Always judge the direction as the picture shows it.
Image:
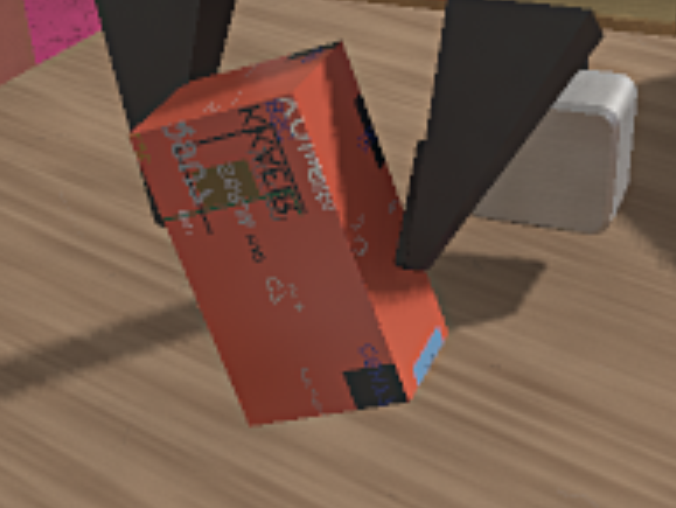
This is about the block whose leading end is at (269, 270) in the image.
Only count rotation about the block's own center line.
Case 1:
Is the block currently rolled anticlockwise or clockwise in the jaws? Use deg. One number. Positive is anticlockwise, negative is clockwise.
22
